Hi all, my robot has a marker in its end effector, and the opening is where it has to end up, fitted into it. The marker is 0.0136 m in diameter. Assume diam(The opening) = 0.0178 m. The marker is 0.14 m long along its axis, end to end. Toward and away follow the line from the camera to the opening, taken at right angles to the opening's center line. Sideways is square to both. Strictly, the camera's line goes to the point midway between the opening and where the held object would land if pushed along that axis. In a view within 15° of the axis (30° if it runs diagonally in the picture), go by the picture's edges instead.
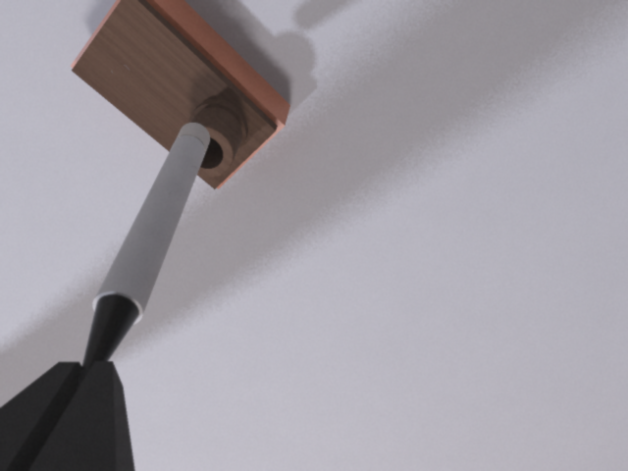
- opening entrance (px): (205, 152)
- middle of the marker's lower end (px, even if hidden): (195, 135)
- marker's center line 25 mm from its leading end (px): (183, 161)
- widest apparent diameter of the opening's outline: 37 px
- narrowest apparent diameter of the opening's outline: 31 px
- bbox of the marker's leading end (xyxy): [182, 123, 208, 147]
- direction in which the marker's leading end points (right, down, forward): [0.00, -0.61, 0.79]
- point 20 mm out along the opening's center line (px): (195, 171)
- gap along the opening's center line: 13.6 mm
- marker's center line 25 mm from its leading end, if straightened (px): (180, 159)
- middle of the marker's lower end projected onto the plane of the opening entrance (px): (202, 124)
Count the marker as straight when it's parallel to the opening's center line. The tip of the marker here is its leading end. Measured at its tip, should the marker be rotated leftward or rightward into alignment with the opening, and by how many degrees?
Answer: Rightward, 4°
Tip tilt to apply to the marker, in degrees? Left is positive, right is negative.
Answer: -4°
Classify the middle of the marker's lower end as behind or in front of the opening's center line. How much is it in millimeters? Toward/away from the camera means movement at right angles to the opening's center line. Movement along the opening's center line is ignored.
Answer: 12.6 mm in front
